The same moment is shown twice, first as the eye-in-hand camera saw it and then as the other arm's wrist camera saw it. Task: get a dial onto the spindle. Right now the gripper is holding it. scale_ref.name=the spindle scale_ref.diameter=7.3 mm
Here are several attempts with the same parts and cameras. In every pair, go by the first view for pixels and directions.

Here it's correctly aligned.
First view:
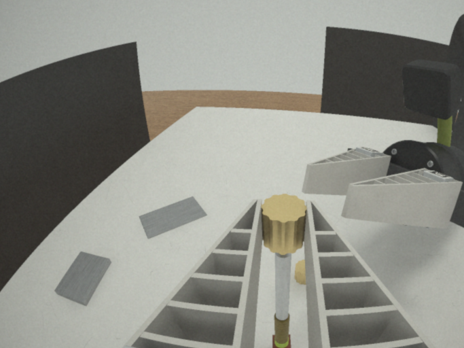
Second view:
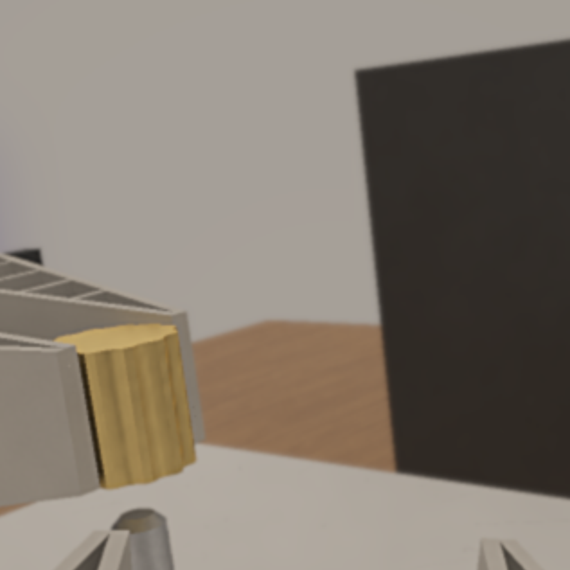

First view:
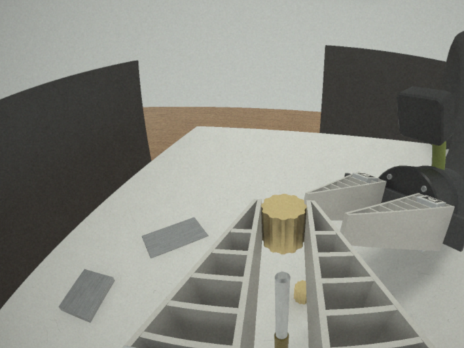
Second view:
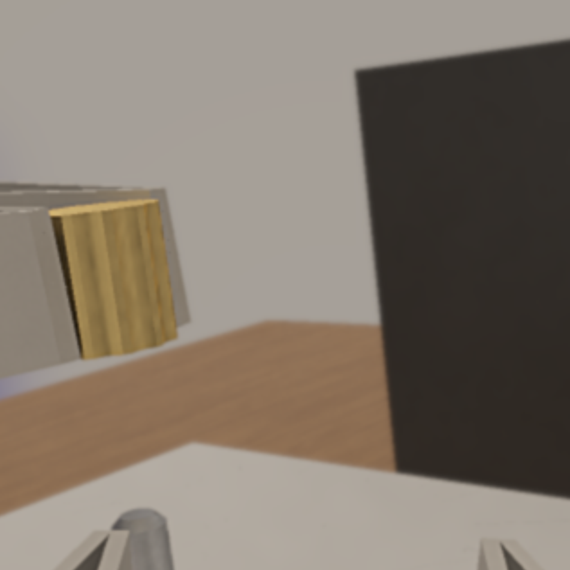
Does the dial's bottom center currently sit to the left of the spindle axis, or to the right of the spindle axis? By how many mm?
Right, 0.1 mm
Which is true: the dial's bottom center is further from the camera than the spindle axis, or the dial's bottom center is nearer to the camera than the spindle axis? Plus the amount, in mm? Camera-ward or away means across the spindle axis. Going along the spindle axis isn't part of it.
0.0 mm
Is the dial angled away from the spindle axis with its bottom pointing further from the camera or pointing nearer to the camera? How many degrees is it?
0 deg
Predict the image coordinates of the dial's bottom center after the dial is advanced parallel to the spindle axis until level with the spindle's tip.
(282, 275)

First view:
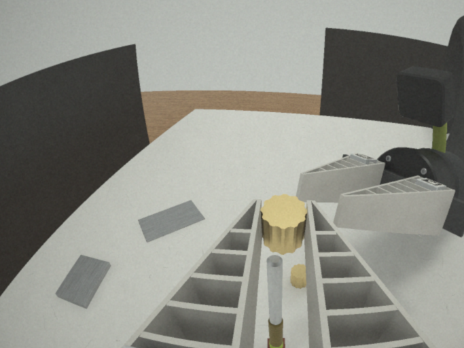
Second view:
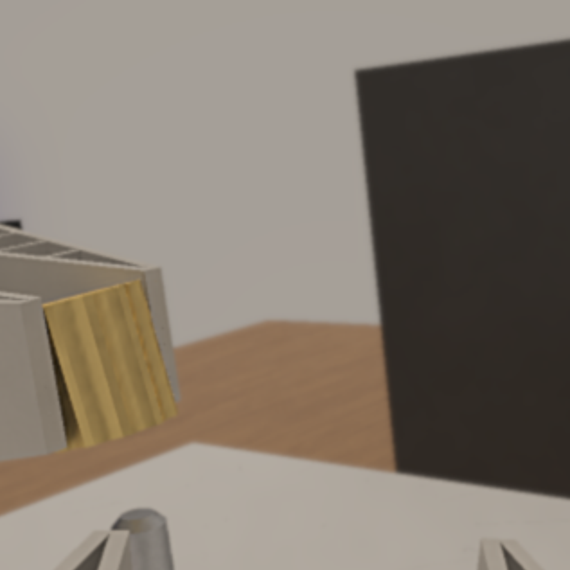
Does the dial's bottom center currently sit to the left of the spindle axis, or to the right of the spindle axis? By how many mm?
Right, 3.6 mm
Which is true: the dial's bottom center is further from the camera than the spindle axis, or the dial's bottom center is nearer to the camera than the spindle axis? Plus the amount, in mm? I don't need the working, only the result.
Further, 1.4 mm
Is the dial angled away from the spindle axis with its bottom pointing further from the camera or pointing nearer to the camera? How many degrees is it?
Further, 9 deg
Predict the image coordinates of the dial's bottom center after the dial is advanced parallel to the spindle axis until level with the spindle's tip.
(282, 256)
